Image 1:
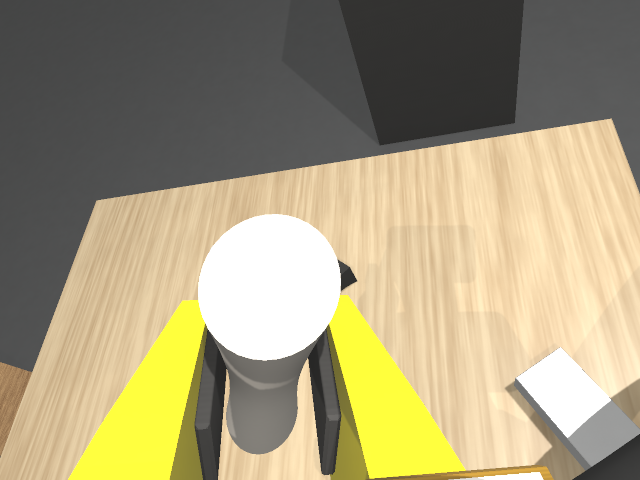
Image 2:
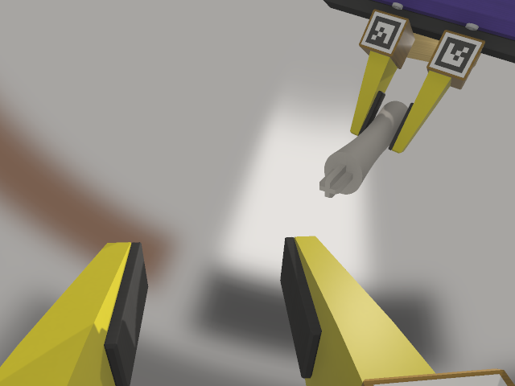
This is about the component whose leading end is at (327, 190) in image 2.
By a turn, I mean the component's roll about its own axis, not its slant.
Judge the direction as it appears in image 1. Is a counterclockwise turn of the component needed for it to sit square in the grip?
yes

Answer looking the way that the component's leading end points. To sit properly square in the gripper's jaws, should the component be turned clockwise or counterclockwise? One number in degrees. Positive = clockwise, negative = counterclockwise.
-14
